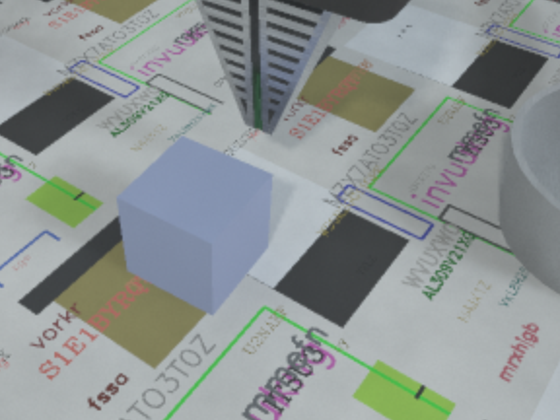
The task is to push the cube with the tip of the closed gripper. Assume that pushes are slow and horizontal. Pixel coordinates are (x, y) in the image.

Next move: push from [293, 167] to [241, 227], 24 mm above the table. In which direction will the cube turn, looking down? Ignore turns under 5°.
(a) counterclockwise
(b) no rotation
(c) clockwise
c
